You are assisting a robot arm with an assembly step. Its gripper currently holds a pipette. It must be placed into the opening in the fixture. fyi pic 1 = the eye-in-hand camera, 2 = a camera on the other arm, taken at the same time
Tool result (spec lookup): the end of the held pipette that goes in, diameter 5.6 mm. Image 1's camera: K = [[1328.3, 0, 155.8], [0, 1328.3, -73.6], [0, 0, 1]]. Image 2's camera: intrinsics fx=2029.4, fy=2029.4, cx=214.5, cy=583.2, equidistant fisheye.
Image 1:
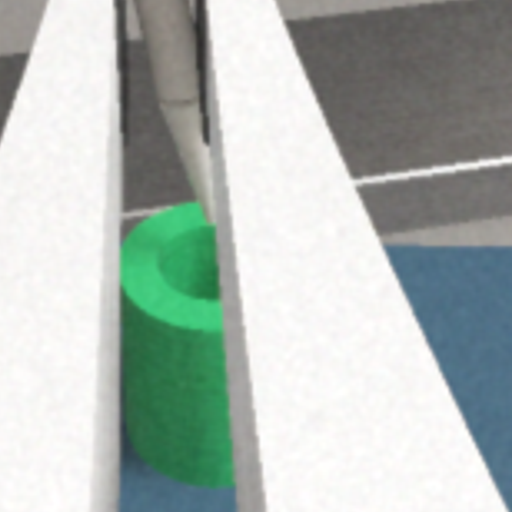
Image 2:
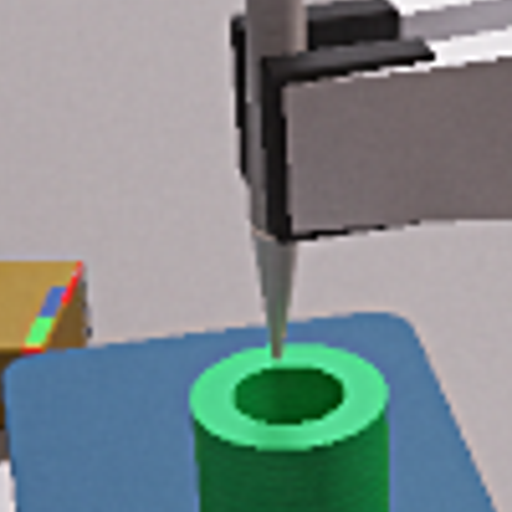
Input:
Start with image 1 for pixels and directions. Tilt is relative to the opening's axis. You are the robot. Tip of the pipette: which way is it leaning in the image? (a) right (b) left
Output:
a
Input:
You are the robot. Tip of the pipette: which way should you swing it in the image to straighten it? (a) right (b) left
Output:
b
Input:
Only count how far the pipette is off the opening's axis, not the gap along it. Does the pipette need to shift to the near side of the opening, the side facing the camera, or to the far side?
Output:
near
